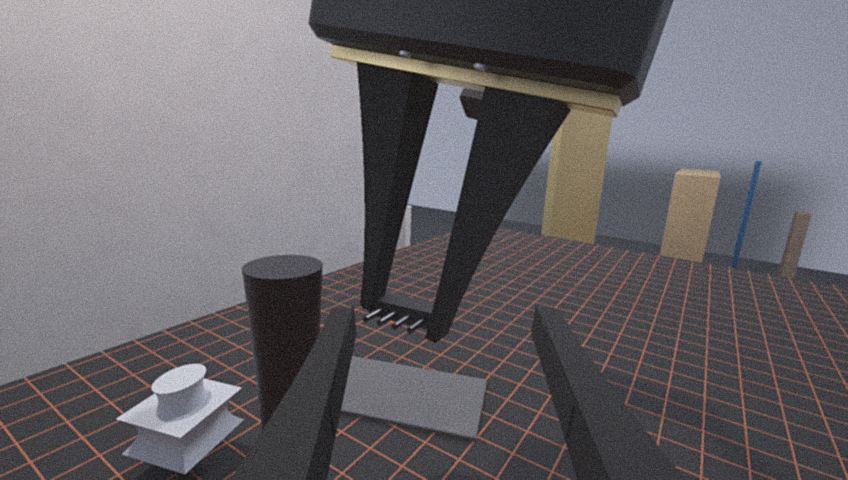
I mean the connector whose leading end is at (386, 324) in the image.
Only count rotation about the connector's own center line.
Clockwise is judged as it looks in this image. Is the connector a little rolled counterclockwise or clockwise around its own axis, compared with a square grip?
counterclockwise
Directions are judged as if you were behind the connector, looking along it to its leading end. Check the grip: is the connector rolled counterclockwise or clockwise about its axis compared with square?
clockwise
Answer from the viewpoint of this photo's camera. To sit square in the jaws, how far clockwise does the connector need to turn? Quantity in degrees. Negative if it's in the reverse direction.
10
